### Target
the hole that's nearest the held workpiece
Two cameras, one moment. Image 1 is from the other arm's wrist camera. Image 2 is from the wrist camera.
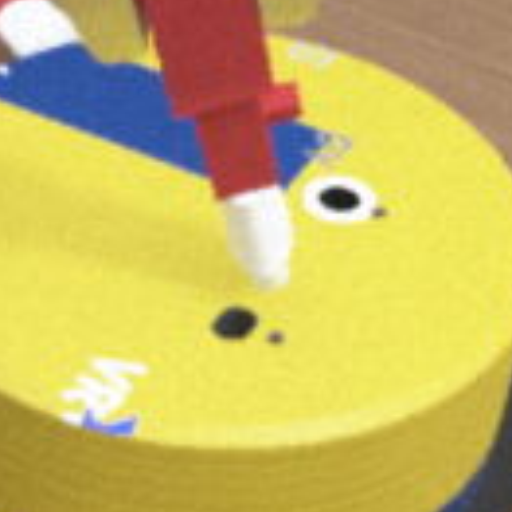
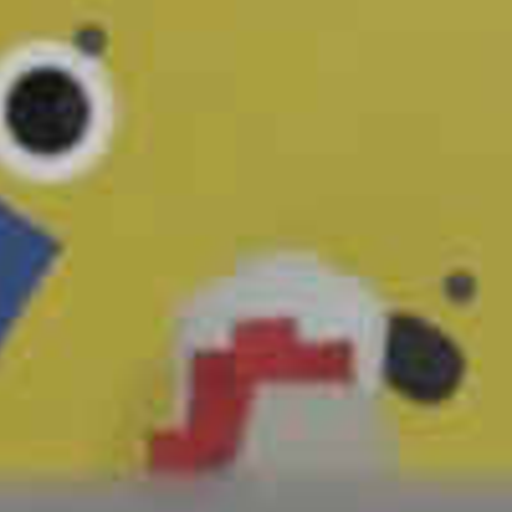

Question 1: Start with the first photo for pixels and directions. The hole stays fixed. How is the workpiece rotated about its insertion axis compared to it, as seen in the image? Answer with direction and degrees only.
counterclockwise 35 degrees
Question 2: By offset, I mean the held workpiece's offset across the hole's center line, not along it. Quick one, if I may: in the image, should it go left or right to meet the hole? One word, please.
left
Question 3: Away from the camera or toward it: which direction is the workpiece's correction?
Toward the camera.
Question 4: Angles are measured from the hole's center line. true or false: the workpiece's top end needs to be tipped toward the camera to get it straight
false
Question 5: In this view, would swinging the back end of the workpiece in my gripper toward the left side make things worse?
Yes
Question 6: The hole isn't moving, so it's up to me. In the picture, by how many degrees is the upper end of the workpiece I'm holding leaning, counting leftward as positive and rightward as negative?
14°
